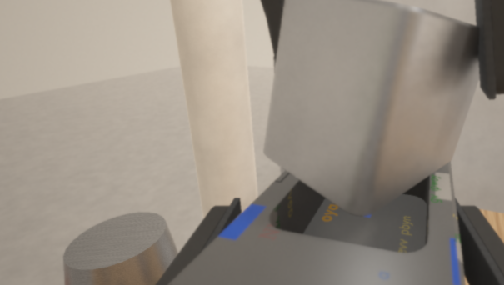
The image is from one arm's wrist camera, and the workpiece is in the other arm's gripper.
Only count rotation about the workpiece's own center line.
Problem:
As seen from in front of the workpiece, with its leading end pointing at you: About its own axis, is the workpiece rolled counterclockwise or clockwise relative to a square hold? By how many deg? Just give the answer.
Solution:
counterclockwise, 23°

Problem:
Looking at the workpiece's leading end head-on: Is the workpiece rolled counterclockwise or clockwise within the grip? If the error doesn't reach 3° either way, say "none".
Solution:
counterclockwise

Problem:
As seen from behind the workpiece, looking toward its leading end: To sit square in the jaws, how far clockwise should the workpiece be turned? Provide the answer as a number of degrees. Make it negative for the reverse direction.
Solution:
-23

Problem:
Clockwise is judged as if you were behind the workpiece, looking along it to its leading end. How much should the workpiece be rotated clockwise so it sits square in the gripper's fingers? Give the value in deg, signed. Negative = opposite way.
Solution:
-23
